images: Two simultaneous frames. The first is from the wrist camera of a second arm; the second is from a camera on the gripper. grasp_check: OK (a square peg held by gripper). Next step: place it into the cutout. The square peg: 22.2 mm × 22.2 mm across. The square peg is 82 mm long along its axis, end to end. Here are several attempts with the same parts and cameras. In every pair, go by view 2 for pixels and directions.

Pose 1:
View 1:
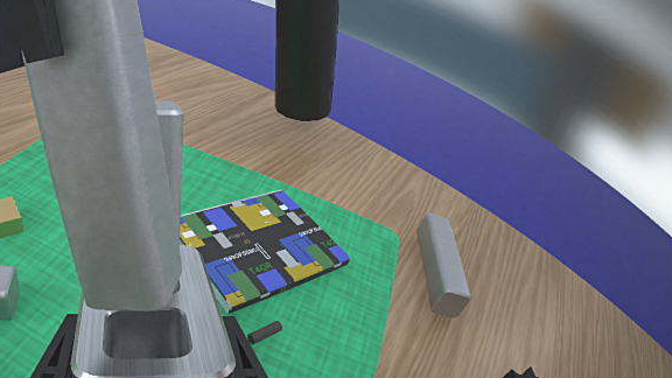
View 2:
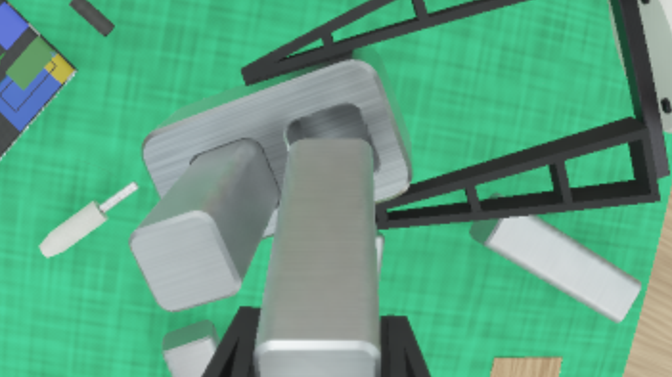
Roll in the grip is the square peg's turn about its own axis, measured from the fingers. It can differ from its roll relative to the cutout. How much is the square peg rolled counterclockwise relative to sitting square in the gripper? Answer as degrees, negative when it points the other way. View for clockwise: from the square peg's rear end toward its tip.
4.8

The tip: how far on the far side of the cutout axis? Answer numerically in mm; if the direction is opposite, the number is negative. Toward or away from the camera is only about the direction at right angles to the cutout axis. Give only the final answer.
2.2

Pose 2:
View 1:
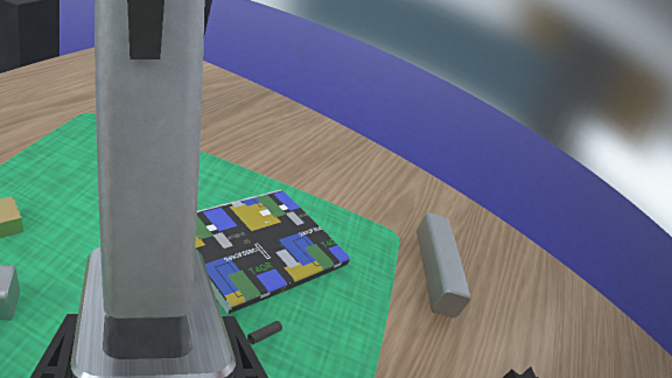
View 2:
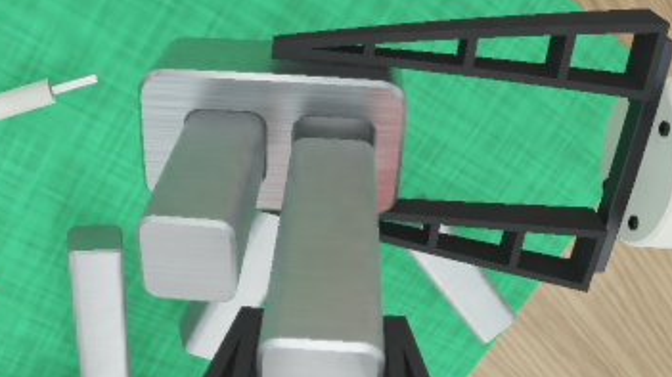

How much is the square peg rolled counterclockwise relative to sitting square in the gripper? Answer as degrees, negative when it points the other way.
0.0

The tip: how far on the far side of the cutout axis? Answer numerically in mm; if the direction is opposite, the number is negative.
0.0
